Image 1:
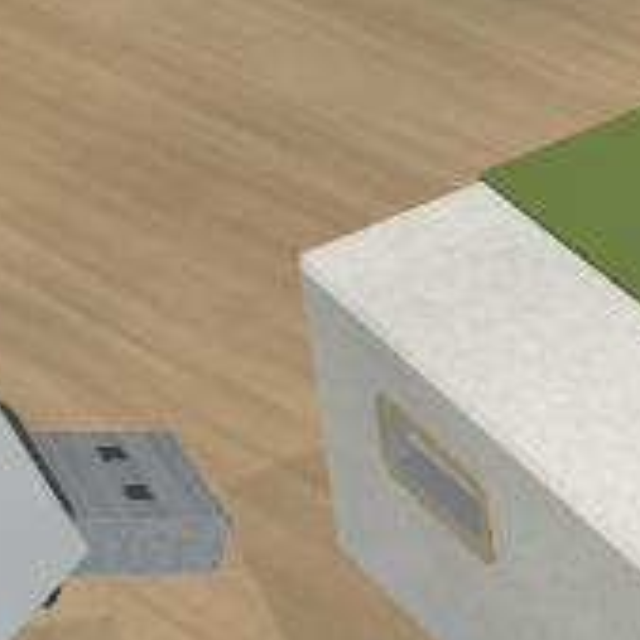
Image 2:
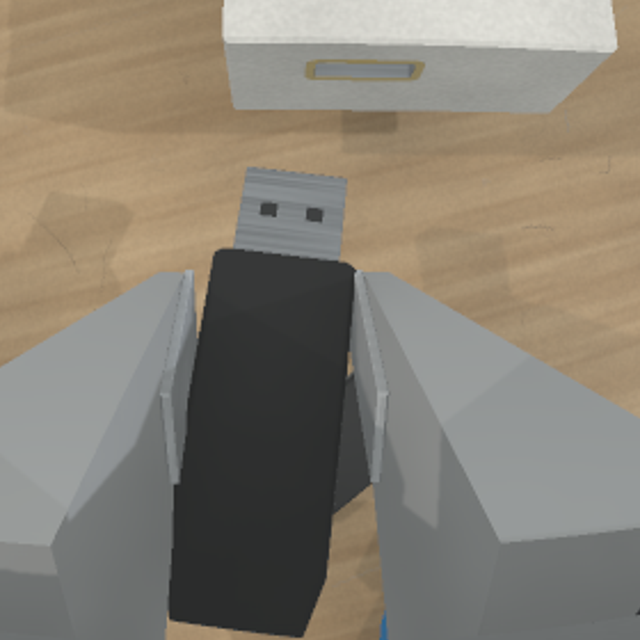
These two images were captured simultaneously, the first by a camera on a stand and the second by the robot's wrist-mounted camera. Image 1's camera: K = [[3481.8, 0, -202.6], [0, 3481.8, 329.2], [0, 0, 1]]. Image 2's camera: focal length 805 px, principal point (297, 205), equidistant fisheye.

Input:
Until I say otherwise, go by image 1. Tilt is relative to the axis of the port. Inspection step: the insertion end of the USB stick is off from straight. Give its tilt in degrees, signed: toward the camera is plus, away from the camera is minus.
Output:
-7.2°

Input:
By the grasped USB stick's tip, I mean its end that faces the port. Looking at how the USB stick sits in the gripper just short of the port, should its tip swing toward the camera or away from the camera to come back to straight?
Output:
Its tip should swing 7.2° toward the camera.

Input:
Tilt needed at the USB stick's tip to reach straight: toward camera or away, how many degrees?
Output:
Toward, 7.2°

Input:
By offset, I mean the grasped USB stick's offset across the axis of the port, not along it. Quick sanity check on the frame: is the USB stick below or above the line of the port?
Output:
Above

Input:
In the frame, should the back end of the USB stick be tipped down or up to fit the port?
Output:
down

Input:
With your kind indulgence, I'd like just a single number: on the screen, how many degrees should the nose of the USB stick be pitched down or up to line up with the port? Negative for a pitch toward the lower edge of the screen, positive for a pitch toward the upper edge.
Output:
+20.1°

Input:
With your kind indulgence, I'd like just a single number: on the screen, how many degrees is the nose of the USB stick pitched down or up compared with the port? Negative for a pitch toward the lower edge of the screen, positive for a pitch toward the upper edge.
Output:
-20.1°

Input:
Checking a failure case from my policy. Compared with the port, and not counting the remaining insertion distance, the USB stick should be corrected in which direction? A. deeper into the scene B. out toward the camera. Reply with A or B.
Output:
B

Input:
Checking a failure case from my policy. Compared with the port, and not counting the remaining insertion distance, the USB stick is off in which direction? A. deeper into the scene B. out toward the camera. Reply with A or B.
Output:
A

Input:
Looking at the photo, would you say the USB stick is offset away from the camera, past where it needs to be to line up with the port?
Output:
Yes
